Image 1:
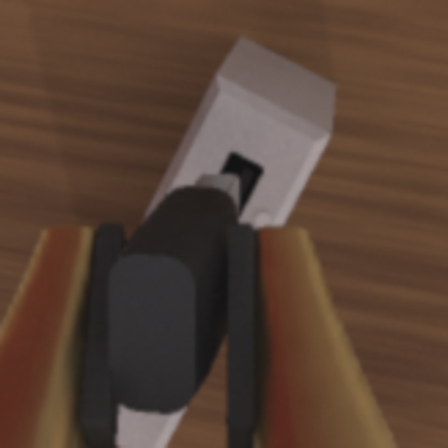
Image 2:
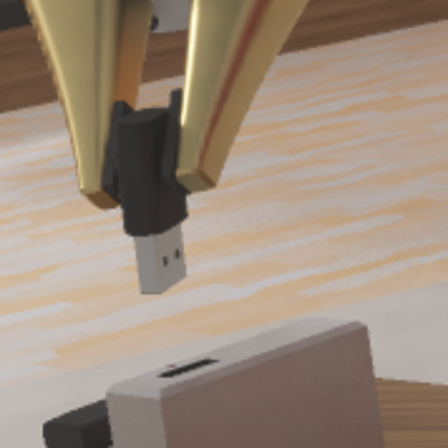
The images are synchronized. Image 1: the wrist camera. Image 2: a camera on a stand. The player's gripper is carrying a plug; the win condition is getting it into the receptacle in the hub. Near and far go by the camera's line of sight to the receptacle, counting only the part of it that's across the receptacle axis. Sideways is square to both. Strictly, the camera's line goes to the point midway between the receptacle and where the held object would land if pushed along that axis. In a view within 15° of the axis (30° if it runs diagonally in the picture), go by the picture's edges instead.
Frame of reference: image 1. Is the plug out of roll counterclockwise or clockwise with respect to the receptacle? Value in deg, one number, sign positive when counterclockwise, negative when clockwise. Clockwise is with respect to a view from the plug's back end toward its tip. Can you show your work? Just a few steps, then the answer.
Across its tip, its midline runs from (200, 223) to (238, 225)
Matched to the receptacle, that would run from (202, 215) to (236, 233)
So it's rolled about 26° counterclockwise
So: +26
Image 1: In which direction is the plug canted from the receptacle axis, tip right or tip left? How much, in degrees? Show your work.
Tip at (219, 224)
30 mm back along its center line: (162, 317)
If it were straight, that would be at (179, 329)
The difference has a component of 20.8 px left
At about 11.03 px/mm, that's 20.8 / 11.03 = 1.9 mm
Its back end leans asin(1.9 / 30) = 4° that way, so its tip points right
So: 4° right
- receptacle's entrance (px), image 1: (227, 200)
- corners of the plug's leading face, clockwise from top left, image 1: (201, 172), (239, 174), (238, 275), (200, 273)
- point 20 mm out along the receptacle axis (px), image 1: (207, 251)
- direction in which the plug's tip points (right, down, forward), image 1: [0.17, -0.10, 0.98]
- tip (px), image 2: (164, 285)
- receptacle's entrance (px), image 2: (187, 368)
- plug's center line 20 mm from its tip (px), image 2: (152, 186)
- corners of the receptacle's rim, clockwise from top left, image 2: (153, 376), (205, 358), (221, 360), (170, 378)
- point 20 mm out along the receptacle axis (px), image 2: (173, 269)
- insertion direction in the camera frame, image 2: [0.12, 0.99, 0.11]
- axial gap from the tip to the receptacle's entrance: 17.4 mm
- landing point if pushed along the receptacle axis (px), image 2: (177, 372)
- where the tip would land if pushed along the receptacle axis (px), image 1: (235, 182)
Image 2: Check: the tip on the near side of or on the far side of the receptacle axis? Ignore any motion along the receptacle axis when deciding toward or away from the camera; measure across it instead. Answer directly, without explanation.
near side
